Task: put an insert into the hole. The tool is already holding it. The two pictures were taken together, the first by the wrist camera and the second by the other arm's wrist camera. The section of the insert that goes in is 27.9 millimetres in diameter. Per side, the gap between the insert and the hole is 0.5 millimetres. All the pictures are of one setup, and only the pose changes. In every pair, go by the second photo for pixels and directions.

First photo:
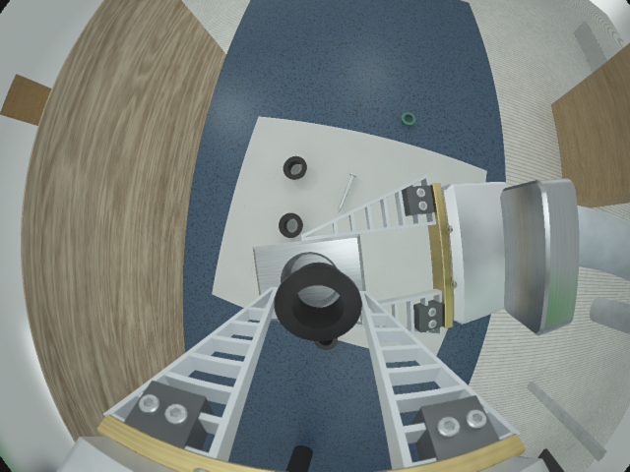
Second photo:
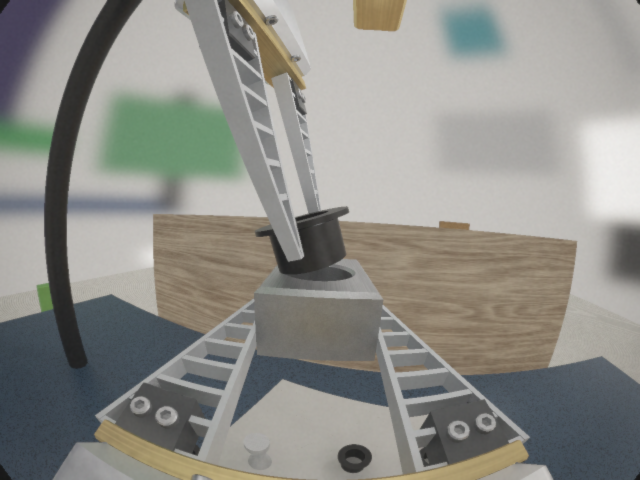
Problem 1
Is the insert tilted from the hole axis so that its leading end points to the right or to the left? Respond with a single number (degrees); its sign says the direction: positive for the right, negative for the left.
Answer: 17.0
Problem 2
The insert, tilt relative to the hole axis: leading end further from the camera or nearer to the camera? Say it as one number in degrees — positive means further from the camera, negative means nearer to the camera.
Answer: 3.1
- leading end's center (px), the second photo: (312, 261)
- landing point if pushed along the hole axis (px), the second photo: (312, 273)

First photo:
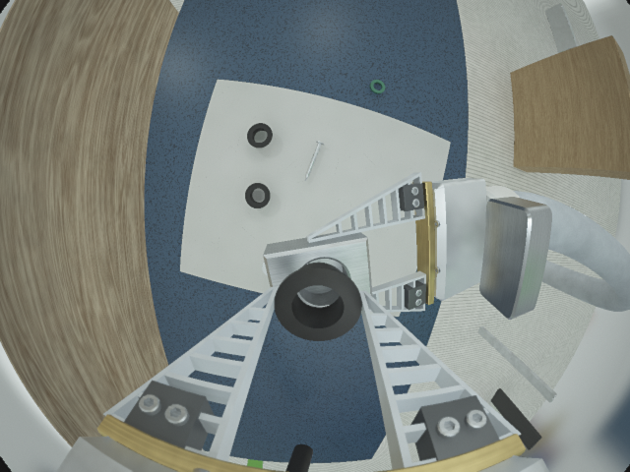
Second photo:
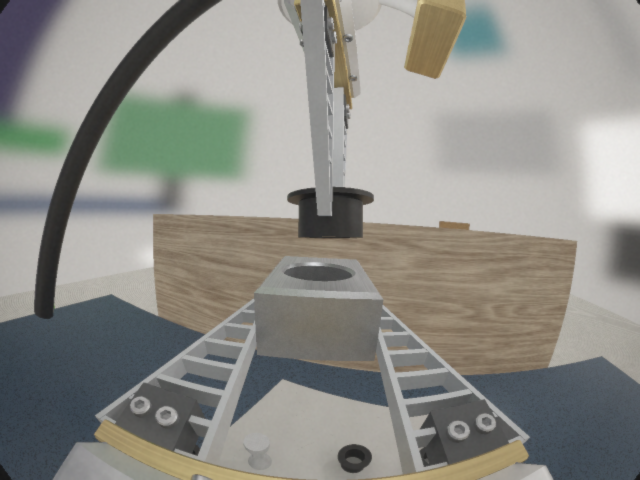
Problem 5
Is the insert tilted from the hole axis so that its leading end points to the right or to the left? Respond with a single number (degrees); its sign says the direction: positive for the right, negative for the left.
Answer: 2.9
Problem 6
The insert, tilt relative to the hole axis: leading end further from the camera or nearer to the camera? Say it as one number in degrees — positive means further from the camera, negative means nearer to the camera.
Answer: -8.1
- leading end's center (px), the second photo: (330, 237)
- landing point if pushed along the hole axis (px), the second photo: (328, 269)

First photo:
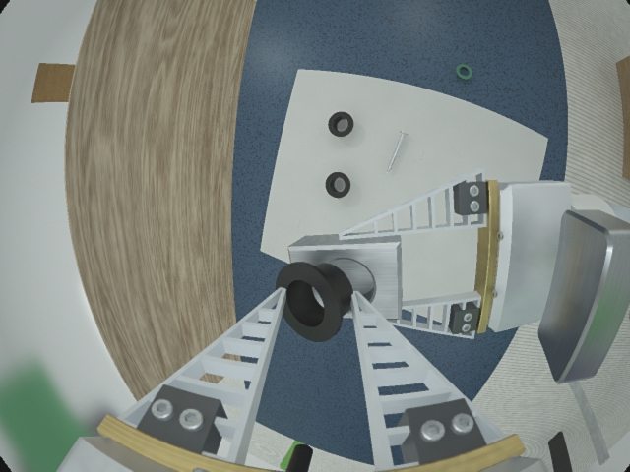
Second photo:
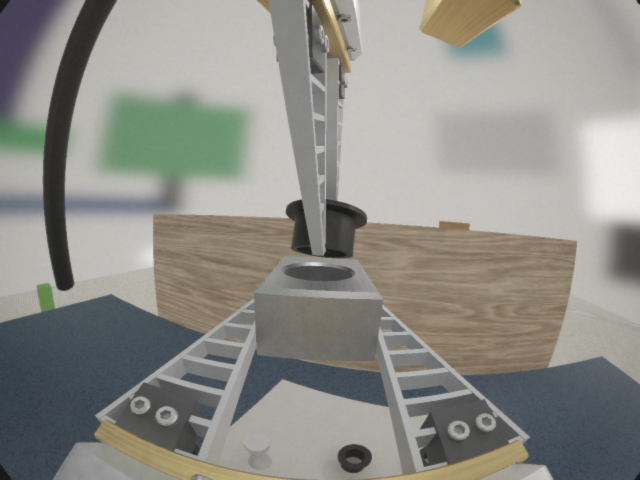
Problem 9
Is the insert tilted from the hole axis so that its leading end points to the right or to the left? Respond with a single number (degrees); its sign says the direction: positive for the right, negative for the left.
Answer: -4.3
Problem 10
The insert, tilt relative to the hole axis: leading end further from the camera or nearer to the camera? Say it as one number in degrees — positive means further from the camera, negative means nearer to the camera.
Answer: -19.6
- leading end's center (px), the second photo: (321, 252)
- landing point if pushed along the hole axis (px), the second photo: (321, 267)

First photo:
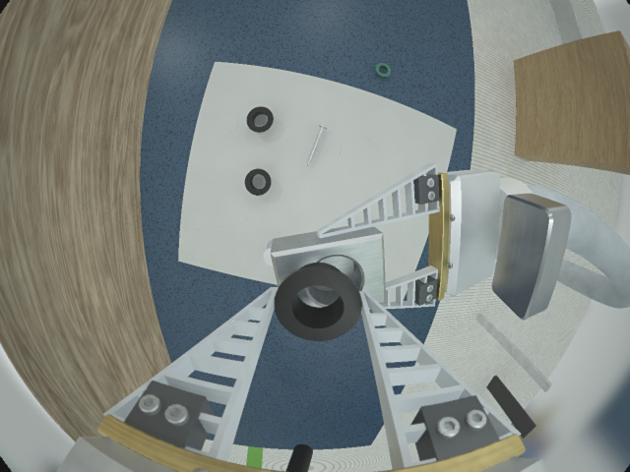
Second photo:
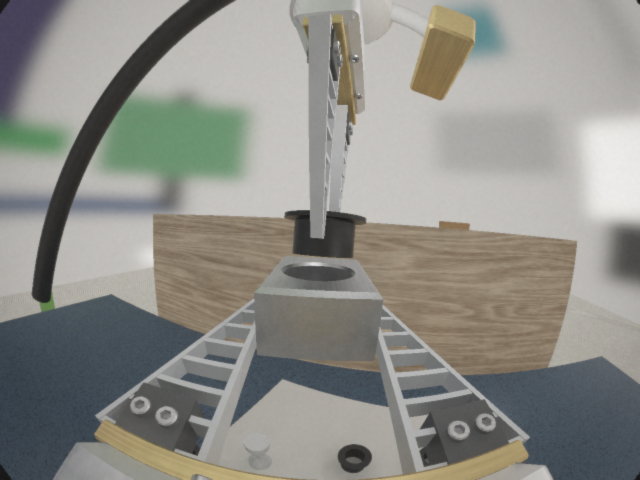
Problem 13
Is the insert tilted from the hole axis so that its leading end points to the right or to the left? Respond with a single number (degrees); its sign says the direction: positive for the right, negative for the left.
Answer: -1.3
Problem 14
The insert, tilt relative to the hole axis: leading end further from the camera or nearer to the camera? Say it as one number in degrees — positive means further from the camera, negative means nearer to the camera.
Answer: -8.1
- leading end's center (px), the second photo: (322, 255)
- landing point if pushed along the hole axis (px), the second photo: (322, 265)

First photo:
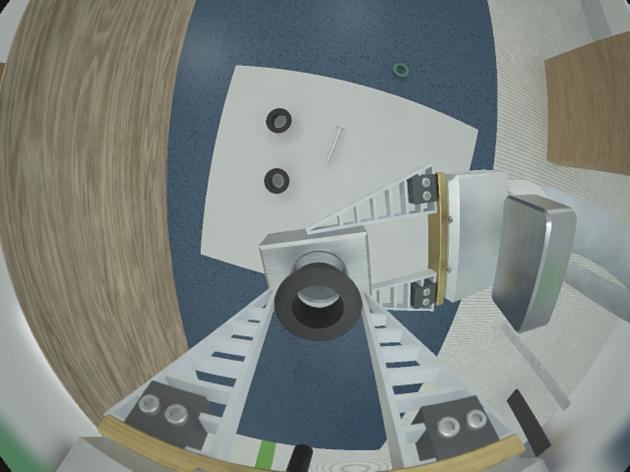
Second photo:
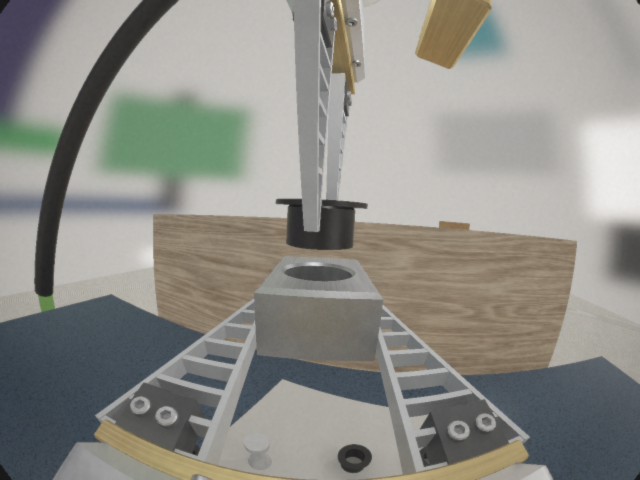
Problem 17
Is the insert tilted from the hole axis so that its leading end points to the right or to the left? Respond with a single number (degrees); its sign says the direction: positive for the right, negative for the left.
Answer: 0.0
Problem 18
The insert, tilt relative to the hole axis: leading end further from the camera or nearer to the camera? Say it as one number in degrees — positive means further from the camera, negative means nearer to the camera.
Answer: 0.0
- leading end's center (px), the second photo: (319, 244)
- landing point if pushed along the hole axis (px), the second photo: (318, 270)

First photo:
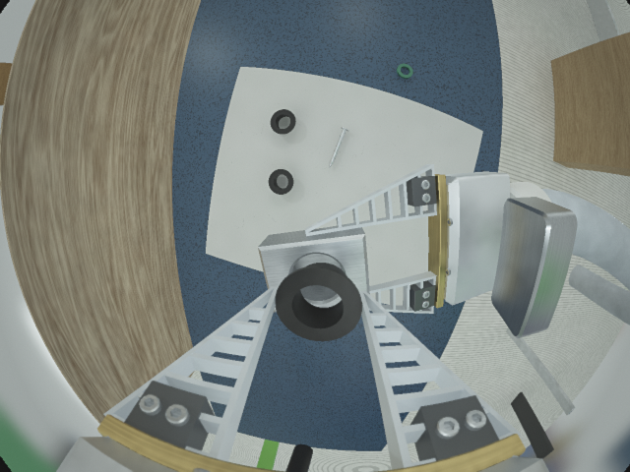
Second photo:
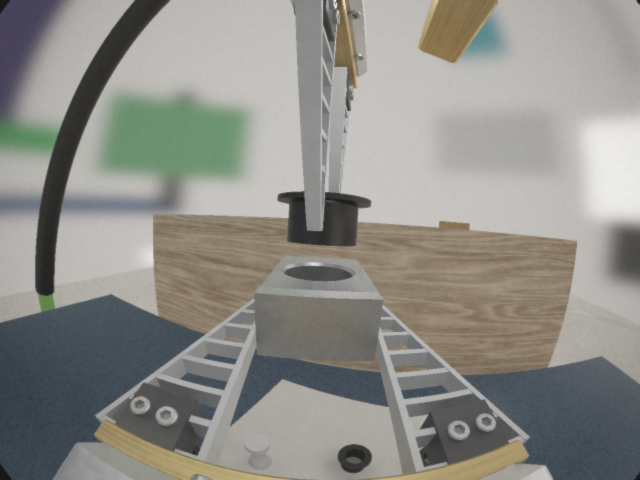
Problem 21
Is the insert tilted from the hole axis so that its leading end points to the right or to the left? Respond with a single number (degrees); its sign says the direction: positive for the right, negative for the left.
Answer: -0.8
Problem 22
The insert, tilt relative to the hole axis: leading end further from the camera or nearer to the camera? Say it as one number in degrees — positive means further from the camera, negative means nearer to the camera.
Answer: -4.4
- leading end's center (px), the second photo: (321, 243)
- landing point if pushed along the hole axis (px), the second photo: (320, 272)
